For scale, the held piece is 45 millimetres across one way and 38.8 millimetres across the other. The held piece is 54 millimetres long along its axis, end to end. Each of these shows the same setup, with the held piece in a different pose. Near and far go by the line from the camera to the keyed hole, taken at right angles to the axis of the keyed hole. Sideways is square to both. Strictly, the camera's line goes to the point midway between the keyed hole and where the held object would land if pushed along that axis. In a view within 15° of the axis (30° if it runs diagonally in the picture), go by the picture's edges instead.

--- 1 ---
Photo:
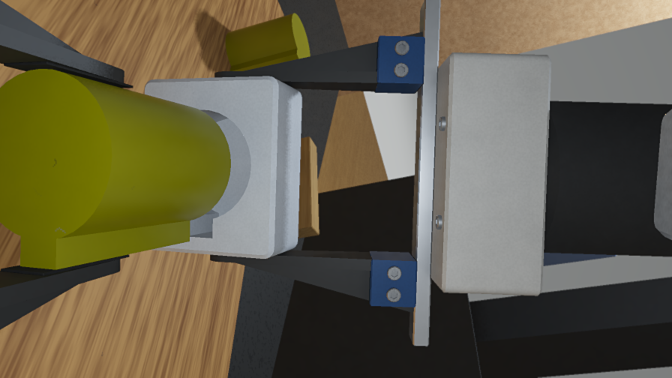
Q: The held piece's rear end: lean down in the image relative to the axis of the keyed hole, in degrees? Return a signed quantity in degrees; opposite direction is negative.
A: 0
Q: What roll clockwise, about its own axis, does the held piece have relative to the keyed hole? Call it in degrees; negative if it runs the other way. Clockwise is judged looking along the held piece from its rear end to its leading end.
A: 0
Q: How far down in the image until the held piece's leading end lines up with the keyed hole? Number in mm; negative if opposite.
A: 0.0
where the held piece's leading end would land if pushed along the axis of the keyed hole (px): (200,165)

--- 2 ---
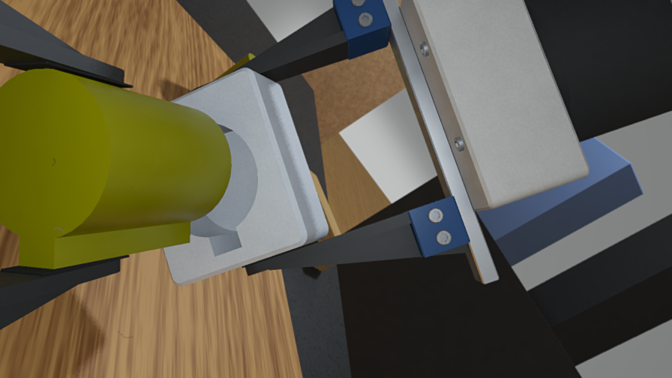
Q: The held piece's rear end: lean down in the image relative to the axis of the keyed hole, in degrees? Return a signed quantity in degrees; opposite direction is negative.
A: 0
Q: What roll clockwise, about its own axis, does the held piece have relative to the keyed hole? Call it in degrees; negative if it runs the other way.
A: +22
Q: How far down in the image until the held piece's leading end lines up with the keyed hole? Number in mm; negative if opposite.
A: +4.7
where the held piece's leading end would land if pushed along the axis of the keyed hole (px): (193,165)

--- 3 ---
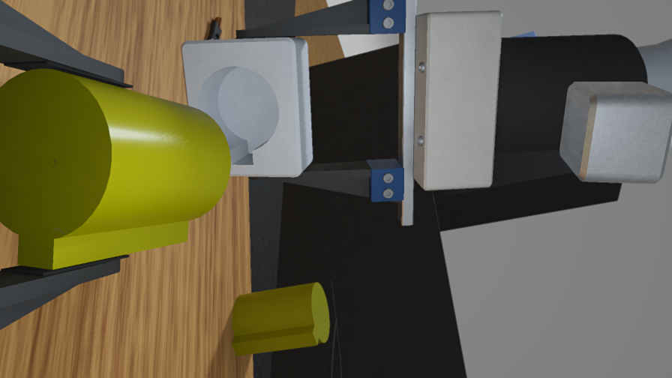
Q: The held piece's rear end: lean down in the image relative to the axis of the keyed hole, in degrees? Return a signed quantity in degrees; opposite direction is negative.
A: -17
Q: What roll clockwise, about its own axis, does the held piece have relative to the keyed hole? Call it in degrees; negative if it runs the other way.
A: +2
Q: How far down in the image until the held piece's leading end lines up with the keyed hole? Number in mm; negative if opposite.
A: -9.4
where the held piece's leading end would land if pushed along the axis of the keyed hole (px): (248,127)

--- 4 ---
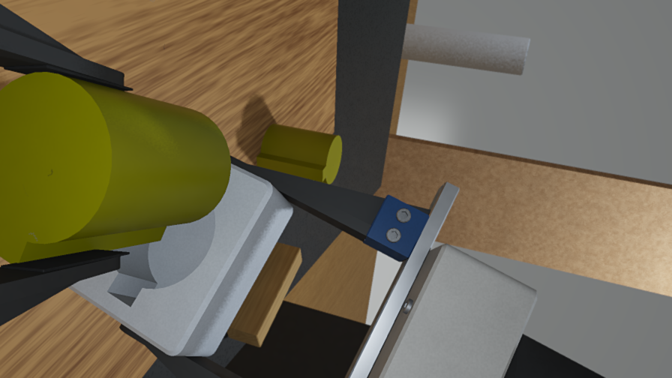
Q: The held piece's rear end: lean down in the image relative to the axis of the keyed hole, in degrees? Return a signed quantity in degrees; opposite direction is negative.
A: +19
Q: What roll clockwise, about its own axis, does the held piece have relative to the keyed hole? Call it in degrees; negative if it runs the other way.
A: +3
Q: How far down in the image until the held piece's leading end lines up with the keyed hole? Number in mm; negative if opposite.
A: +21.2
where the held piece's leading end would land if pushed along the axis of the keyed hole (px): (192,176)

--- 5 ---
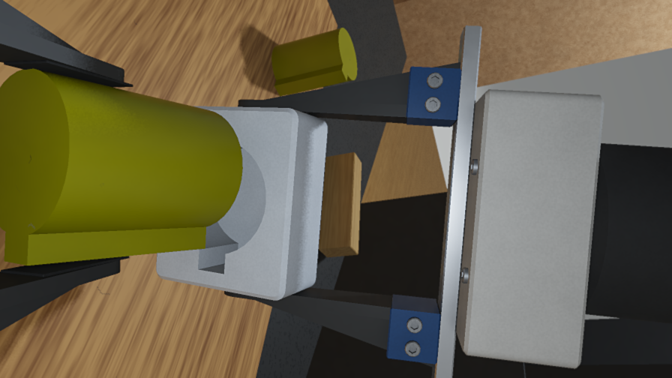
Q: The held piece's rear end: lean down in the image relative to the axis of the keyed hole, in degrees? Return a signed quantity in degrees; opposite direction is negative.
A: -1
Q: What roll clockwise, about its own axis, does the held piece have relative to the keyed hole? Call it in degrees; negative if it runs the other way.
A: -3
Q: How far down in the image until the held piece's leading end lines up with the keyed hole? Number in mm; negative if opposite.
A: +9.3
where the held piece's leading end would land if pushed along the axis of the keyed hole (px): (217,170)

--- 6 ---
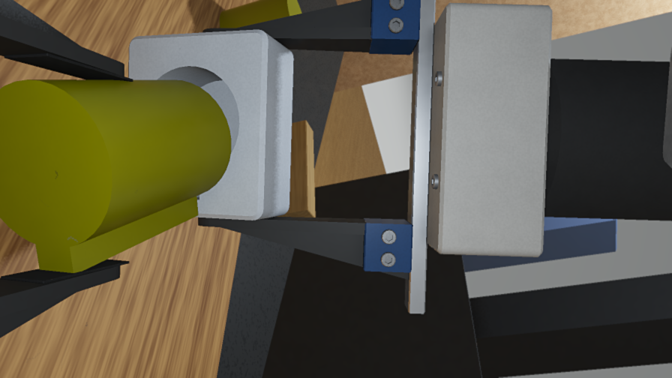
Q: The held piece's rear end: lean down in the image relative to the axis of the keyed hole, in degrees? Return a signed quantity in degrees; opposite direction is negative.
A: +11
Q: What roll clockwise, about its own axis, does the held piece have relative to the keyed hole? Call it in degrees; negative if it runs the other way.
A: 0
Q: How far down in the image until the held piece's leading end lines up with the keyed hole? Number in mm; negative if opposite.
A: -5.8
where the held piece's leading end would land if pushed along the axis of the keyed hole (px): (190,141)

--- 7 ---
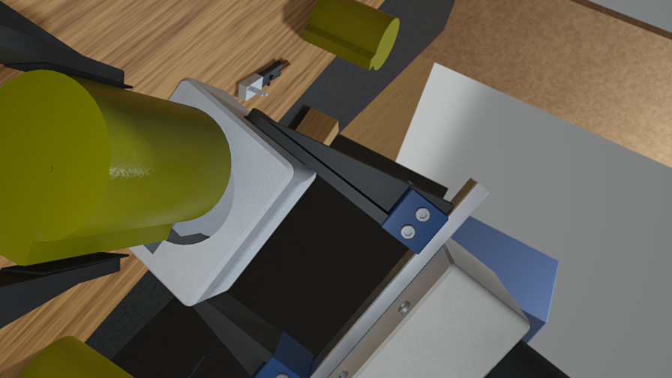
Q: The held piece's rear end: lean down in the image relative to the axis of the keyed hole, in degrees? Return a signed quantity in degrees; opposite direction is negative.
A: 0
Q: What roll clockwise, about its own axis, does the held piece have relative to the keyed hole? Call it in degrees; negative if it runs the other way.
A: -18
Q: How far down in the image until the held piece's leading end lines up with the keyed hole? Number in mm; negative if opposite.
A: +8.5
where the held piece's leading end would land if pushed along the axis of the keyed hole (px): (191,164)

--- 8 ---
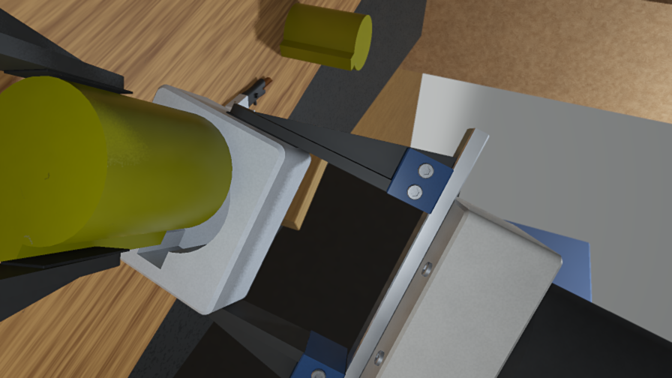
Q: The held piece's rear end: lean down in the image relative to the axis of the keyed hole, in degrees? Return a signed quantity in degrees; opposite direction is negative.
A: 0
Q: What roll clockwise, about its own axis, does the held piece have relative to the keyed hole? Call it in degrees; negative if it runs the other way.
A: +1
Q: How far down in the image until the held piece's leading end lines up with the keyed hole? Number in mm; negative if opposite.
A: +8.3
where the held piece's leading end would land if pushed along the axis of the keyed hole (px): (186,170)
